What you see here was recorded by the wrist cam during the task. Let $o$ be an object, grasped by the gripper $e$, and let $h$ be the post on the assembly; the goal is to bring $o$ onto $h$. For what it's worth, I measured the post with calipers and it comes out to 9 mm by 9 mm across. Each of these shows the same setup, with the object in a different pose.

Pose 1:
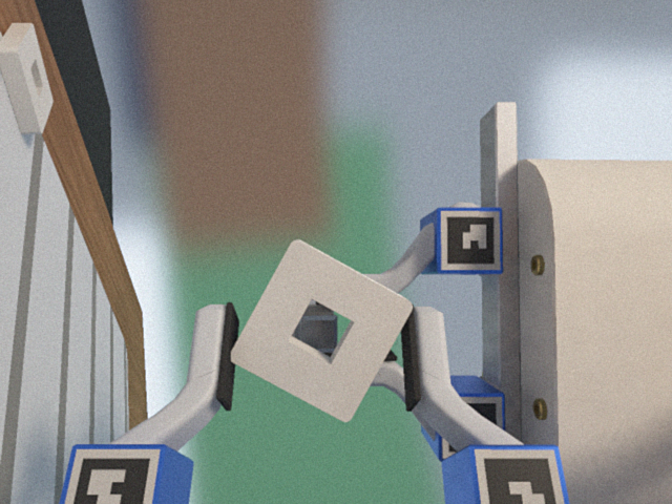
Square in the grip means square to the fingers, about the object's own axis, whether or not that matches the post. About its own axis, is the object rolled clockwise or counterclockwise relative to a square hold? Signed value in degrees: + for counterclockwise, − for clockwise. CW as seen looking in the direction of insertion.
-28

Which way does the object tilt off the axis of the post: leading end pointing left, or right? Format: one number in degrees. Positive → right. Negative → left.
8

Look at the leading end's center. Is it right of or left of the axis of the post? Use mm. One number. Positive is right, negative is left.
0

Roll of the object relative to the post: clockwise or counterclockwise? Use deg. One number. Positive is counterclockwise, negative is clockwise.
-28
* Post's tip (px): (320, 334)

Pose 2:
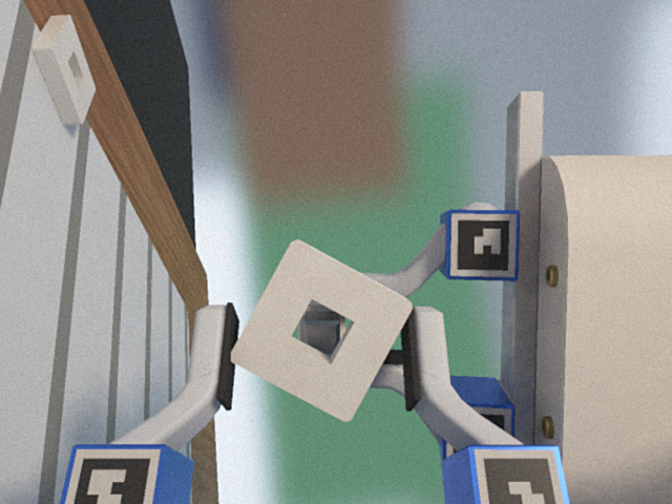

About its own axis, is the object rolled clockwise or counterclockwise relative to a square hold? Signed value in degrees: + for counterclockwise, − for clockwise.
-28

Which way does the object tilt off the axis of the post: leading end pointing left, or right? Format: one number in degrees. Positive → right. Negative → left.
0

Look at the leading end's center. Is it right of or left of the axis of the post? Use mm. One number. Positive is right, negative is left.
0

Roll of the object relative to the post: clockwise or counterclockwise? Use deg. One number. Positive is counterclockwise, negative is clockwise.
-28
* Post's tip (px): (321, 339)

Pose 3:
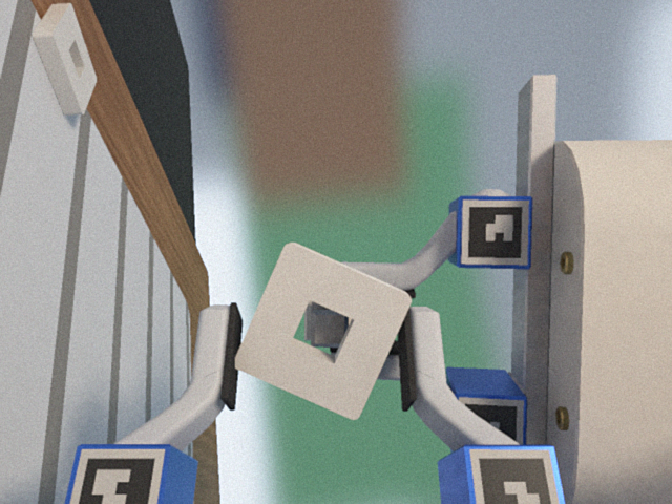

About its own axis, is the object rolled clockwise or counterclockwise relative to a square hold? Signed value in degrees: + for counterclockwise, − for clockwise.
-23

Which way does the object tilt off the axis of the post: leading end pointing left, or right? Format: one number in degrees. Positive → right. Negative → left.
2

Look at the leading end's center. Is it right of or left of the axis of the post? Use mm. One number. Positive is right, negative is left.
-2

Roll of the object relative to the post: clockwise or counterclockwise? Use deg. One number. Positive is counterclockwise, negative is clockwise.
-23
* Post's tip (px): (329, 329)

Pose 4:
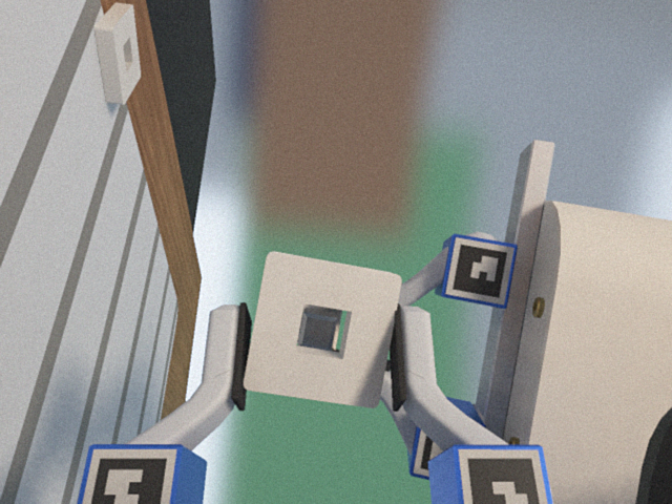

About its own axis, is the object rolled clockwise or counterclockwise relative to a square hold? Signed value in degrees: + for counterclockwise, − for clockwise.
-10

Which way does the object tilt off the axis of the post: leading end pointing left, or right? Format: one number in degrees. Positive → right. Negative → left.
-4

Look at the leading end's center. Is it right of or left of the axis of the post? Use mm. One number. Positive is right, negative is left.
1

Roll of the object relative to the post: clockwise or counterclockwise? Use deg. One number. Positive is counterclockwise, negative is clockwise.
0
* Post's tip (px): (317, 332)

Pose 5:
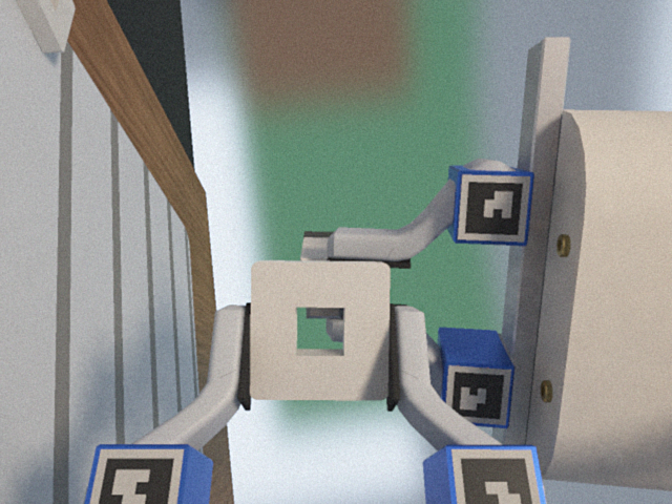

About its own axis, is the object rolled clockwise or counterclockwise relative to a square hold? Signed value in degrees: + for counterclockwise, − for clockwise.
0

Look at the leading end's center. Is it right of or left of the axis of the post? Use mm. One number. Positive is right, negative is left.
-1

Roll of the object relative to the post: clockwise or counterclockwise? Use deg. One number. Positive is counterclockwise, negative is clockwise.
0
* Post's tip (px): (324, 302)

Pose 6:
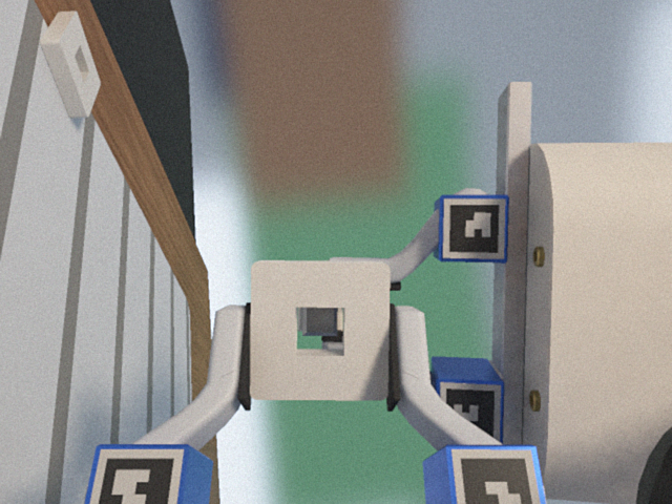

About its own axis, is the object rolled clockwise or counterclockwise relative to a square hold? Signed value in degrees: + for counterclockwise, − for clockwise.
0

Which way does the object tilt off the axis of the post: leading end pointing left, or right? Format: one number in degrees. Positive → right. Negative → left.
0

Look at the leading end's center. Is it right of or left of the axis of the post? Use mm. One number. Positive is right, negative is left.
0

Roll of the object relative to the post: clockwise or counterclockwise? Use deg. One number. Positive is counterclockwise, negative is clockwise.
0
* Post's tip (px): (320, 319)

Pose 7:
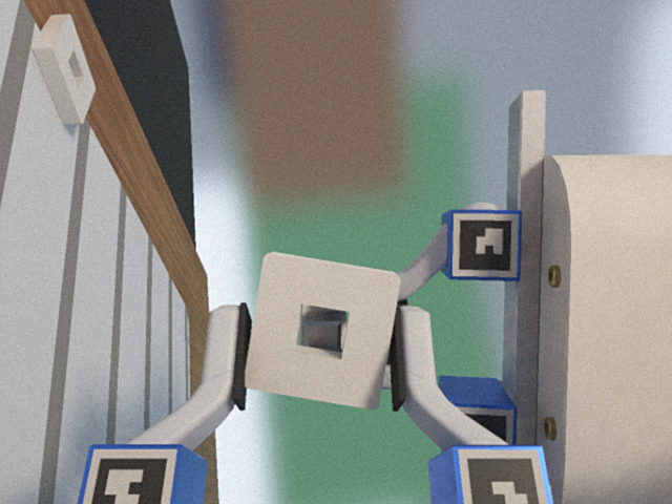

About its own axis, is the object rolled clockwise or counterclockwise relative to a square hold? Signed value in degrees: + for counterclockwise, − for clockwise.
-9

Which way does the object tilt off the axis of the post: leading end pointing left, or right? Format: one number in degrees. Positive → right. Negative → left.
2

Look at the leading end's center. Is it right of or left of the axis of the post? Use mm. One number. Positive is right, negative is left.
0

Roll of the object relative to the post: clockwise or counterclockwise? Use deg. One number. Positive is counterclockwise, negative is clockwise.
-9
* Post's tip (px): (323, 340)
